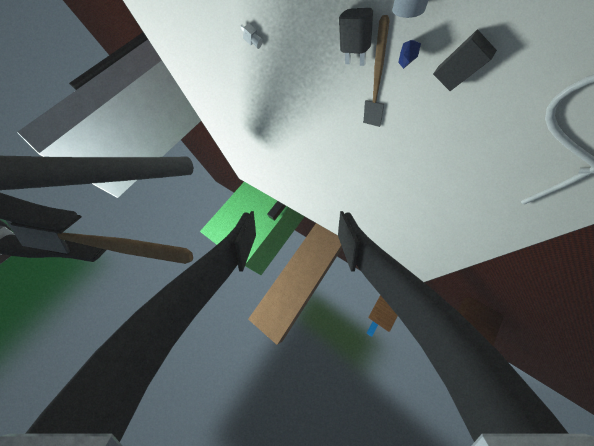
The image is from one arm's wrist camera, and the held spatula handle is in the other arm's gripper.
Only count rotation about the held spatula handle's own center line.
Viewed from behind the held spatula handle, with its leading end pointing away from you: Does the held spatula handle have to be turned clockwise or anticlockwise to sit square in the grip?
clockwise
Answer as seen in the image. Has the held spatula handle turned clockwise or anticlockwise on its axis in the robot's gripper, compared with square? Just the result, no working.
clockwise
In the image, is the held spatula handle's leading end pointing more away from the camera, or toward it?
toward
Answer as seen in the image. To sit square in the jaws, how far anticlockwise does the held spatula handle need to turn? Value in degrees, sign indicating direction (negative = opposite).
+18
